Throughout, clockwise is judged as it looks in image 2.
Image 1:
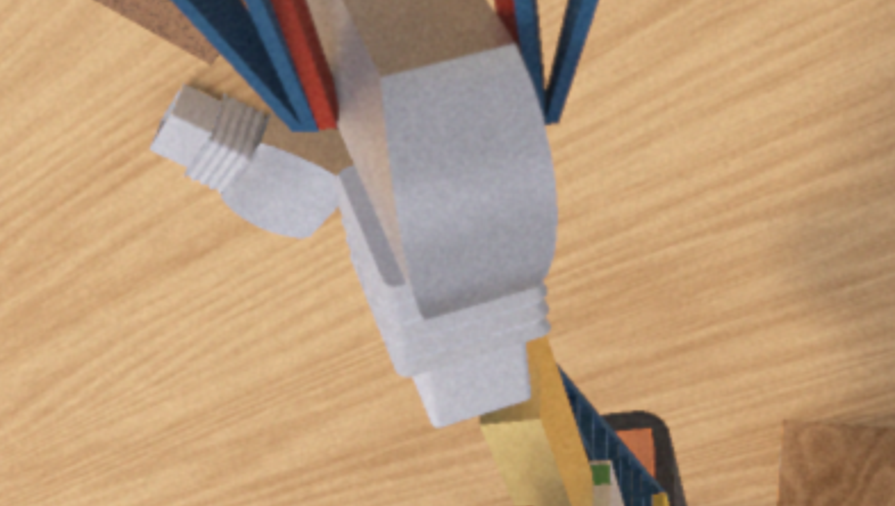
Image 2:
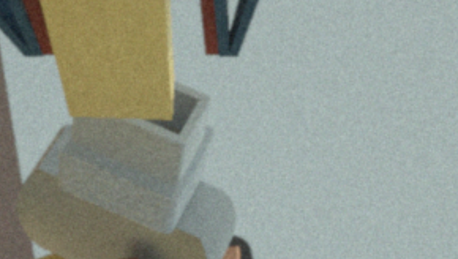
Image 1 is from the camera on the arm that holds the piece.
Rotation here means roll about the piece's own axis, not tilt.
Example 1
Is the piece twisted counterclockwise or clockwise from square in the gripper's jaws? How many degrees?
clockwise, 22°
